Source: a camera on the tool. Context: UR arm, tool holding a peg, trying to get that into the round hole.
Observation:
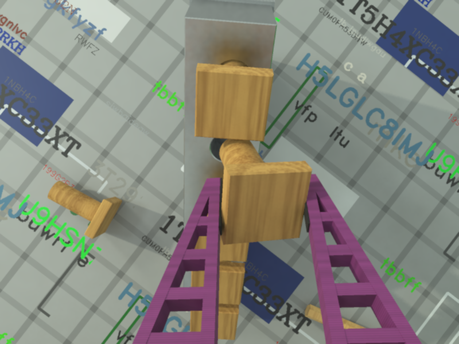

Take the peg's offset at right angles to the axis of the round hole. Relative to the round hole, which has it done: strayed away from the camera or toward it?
toward
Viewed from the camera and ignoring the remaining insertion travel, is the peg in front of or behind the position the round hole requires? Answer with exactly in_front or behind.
in_front
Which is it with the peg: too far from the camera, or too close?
Too close to the camera, 10.5 mm.
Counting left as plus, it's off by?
-4.0 mm
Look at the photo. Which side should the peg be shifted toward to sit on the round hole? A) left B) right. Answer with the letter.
A
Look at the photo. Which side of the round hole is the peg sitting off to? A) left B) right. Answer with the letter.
B
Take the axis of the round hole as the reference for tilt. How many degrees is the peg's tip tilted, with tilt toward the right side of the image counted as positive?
-13°
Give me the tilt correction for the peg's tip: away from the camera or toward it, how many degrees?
Toward the camera, 7°
